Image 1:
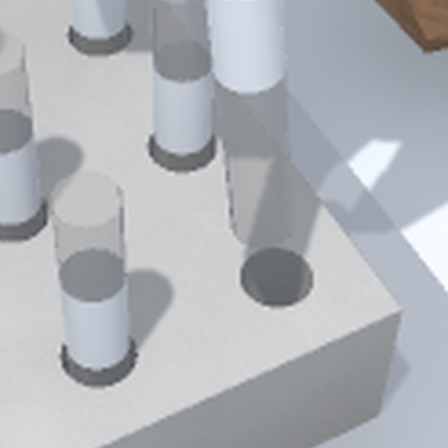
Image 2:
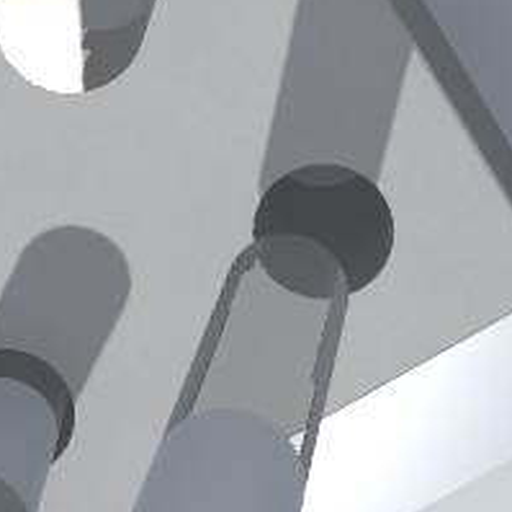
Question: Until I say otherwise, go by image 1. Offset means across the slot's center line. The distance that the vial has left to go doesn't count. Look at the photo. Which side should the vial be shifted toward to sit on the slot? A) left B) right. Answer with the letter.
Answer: B
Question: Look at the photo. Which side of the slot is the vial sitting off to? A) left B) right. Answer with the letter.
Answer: A
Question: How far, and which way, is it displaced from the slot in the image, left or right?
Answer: 3 mm left
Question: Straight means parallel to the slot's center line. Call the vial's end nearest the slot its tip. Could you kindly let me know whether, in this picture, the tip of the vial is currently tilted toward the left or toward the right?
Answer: The tip is tilted toward the right.
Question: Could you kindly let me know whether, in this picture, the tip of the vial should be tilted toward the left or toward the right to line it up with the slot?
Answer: The tip should be tilted toward the left.
